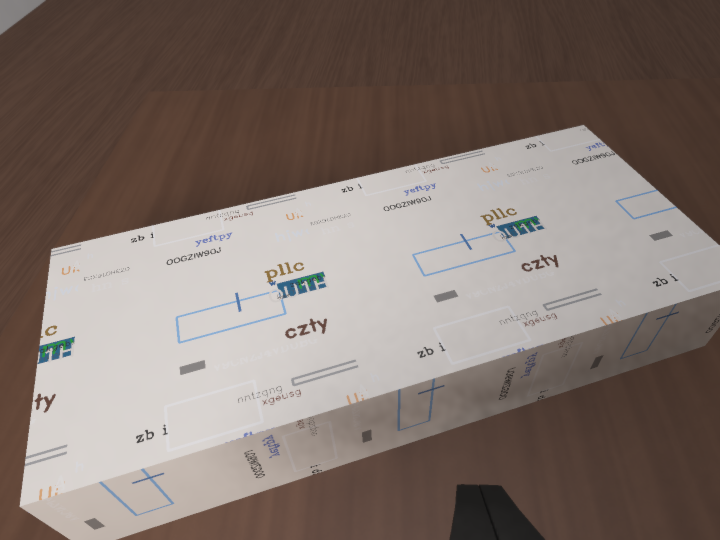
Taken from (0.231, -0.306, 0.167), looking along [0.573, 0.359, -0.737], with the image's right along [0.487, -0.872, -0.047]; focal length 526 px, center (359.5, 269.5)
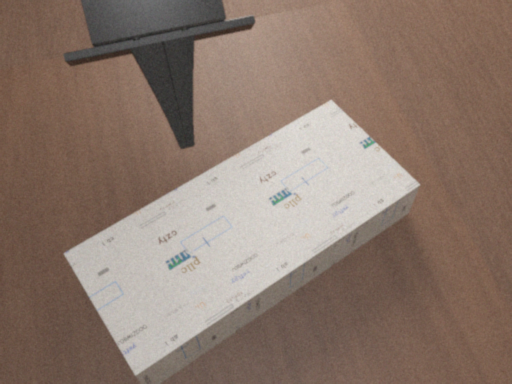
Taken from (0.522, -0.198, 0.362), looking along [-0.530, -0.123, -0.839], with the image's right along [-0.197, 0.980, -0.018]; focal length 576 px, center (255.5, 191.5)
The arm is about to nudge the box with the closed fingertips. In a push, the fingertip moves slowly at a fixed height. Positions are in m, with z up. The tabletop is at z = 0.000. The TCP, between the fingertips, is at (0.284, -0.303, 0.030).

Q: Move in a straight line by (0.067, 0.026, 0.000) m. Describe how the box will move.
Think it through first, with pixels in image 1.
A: The push goes from (478, 492) to (475, 277).
In image 1, it goes mostly up.
The center of mass is at (380, 297). Projected to the push's height, it's at (380, 276).
The push's line passes right of the center of mass.
Pushing up, right of the center of mass, turns it counterclockwise.
Answer: It slides, and turns counterclockwise by about 20° (seen from above).
